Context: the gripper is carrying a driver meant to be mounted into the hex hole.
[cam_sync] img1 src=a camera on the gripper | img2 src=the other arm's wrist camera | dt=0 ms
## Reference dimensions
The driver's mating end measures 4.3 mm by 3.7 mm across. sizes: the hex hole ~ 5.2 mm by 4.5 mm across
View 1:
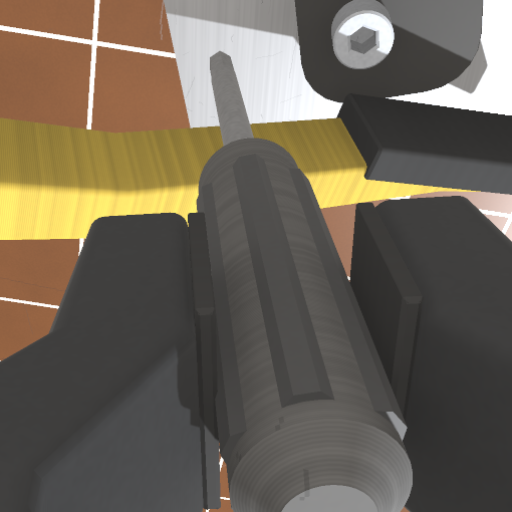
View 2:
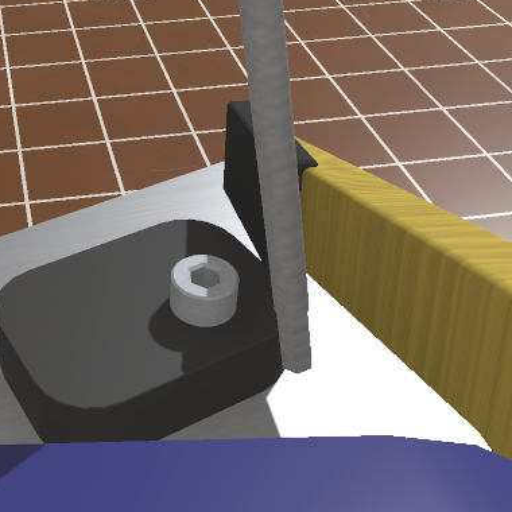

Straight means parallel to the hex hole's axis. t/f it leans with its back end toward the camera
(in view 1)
true
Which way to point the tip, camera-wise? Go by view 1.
Toward the camera.
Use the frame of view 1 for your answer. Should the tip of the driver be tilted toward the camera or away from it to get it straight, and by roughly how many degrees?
Toward the camera, 8°
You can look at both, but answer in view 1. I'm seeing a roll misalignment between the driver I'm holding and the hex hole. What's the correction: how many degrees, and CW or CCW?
9° CCW
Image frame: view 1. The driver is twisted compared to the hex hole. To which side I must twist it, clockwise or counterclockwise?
Counterclockwise
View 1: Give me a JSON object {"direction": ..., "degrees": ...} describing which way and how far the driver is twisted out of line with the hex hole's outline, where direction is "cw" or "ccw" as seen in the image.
{"direction": "cw", "degrees": 9}
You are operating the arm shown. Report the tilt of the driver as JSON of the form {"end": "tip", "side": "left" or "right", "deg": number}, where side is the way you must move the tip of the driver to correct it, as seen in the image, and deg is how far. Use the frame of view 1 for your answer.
{"end": "tip", "side": "right", "deg": 7}
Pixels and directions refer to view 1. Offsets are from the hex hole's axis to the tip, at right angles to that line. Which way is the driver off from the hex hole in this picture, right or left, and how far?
Left, 25.8 mm
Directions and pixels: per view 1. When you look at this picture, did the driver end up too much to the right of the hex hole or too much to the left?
left
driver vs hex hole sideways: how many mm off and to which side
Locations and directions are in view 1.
25.8 mm, left
